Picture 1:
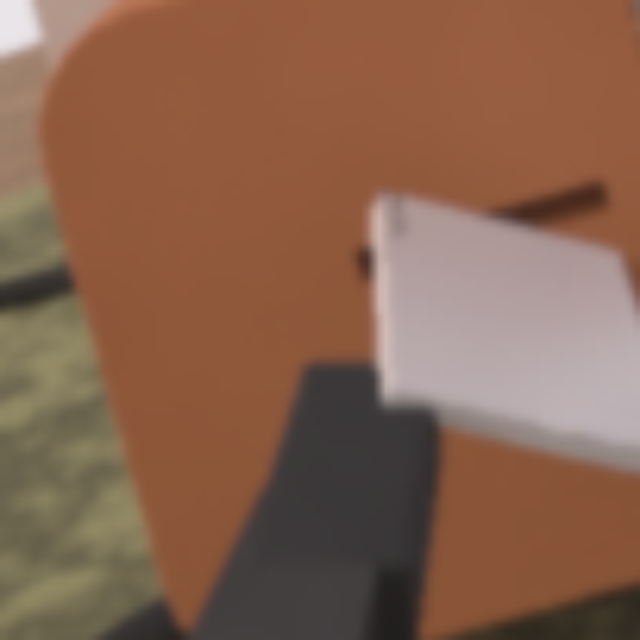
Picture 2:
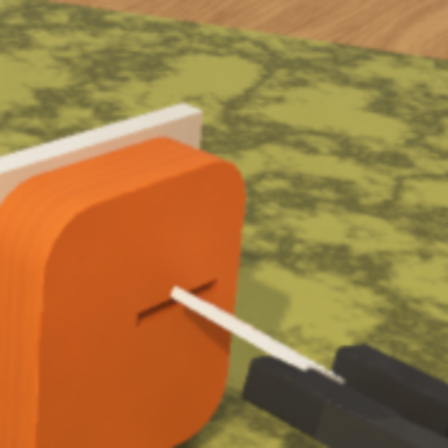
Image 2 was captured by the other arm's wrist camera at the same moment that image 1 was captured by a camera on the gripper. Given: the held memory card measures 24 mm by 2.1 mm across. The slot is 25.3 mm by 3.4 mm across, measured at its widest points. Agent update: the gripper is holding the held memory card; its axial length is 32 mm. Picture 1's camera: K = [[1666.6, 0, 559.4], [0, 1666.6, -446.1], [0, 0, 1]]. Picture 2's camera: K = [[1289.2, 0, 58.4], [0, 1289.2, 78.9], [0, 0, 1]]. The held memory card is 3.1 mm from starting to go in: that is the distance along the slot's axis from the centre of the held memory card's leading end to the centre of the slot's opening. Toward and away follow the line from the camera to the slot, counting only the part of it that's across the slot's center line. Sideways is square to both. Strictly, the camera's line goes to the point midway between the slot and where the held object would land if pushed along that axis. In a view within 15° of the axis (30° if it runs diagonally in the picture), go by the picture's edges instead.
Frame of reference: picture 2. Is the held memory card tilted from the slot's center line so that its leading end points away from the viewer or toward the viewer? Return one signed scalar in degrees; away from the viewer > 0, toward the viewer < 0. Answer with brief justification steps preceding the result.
Leading end at (195, 301)
20 mm back along its center line: (274, 347)
If it were straight, that would be at (270, 340)
The difference has a component of 8.1 px away from the viewer
At about 2.59 px/mm, that's 8.1 / 2.59 = 3.1 mm
Its rear end leans asin(3.1 / 20) = 9° that way, so its leading end points toward the viewer
Answer: -9
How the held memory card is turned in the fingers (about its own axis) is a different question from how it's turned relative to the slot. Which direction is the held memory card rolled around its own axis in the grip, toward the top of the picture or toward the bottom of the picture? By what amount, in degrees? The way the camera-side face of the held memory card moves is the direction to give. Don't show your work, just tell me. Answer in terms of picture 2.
Up, 19°
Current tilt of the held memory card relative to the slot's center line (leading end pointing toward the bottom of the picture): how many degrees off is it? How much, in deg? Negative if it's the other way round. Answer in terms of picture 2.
-2
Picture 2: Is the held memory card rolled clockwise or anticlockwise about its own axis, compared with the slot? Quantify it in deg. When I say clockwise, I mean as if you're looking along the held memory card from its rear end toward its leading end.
Clockwise, 34°
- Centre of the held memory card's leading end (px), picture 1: (496, 230)
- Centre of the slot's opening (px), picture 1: (483, 231)
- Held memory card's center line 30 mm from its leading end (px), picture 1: (534, 420)
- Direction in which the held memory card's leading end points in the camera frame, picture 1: [-0.13, -0.09, 0.99]
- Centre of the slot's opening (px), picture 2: (178, 302)
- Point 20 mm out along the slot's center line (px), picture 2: (252, 340)
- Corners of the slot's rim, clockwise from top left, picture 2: (136, 313), (218, 278), (216, 291), (135, 327)
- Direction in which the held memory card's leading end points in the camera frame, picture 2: [-0.74, -0.36, 0.57]
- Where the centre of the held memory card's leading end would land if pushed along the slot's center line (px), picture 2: (184, 296)
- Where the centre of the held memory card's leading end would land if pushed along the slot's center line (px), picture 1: (497, 217)
